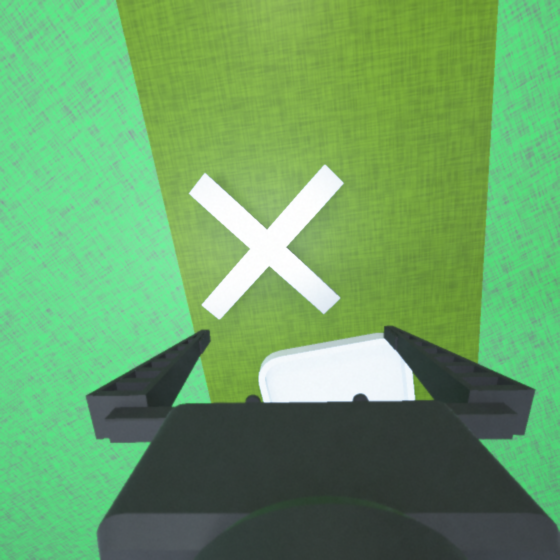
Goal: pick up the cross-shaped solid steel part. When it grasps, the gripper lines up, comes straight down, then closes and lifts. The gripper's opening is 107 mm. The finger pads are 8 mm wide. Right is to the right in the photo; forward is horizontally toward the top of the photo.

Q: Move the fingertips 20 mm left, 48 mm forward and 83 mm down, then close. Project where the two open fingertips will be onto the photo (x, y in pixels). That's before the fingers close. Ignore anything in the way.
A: [213, 246] and [329, 243]

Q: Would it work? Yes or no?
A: Yes

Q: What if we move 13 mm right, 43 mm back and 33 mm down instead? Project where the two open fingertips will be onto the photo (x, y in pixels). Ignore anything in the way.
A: [242, 365] and [376, 363]
